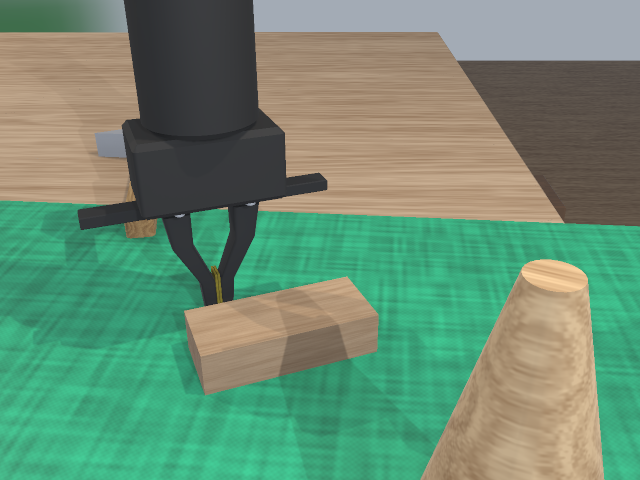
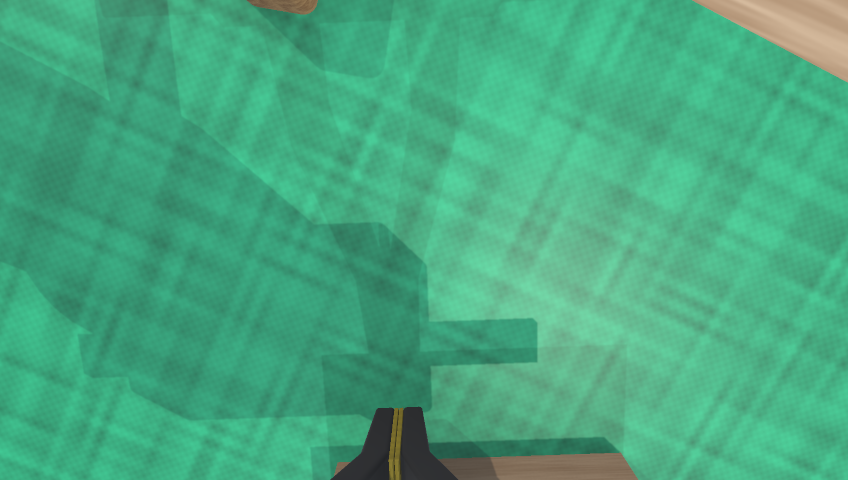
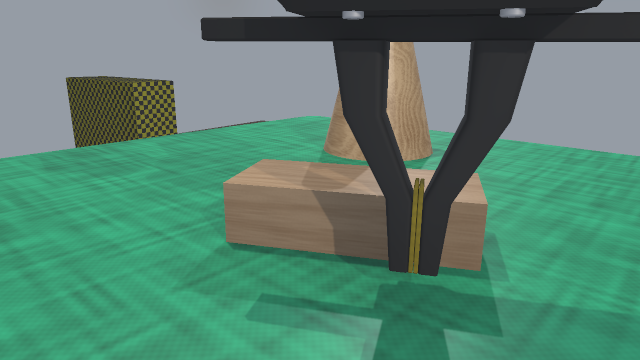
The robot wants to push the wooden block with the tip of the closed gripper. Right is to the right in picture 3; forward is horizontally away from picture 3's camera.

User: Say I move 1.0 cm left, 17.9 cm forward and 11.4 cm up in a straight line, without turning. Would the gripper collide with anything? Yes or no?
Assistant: Yes
